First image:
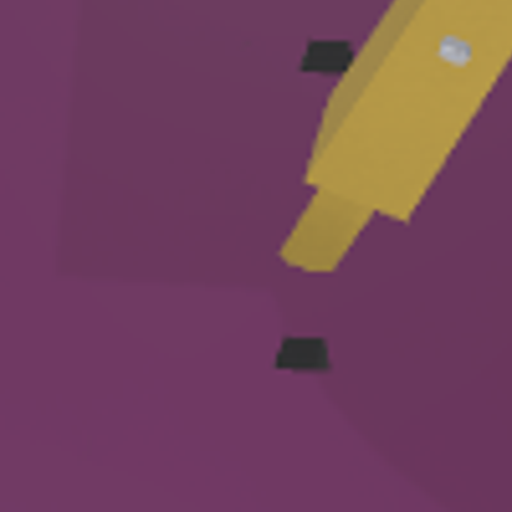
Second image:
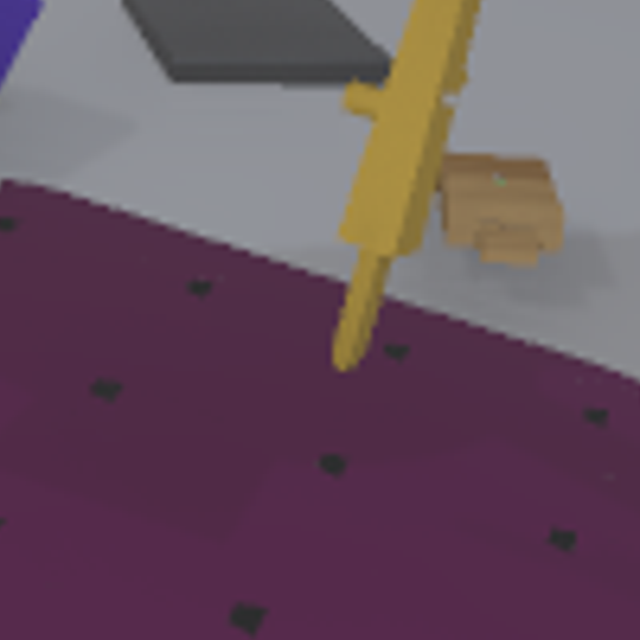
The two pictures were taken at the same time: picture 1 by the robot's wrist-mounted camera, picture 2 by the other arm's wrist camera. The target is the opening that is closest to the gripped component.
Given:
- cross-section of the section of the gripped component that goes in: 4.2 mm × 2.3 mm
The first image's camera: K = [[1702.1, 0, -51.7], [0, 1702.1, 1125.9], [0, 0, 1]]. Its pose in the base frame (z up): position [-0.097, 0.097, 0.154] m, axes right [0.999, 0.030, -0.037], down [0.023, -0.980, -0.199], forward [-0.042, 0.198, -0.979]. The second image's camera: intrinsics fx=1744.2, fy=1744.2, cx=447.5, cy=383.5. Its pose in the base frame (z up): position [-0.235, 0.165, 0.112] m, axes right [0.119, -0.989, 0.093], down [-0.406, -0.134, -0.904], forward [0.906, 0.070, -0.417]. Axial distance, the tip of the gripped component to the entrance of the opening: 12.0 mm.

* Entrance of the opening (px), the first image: [303, 354]
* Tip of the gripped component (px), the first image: [302, 259]
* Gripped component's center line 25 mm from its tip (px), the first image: [441, 46]
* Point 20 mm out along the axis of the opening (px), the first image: [346, 217]
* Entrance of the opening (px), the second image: [332, 463]
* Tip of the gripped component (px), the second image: [343, 367]
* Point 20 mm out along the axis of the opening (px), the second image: [378, 293]
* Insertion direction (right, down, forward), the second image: [-0.25, 0.86, 0.43]
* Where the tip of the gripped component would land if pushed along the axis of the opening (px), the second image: [316, 468]
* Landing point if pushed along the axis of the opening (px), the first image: [279, 337]
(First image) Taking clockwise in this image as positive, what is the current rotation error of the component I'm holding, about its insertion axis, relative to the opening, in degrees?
+12°
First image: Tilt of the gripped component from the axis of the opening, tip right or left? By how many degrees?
Left, 11 deg
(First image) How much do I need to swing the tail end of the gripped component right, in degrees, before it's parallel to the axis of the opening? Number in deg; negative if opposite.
-11
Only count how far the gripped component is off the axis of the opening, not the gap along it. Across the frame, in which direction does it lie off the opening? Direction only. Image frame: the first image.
left
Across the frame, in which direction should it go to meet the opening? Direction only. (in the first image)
right
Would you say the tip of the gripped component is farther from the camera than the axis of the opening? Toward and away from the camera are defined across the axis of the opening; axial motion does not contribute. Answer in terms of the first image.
Yes
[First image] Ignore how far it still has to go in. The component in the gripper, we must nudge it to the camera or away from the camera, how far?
To the camera, 0.8 mm.
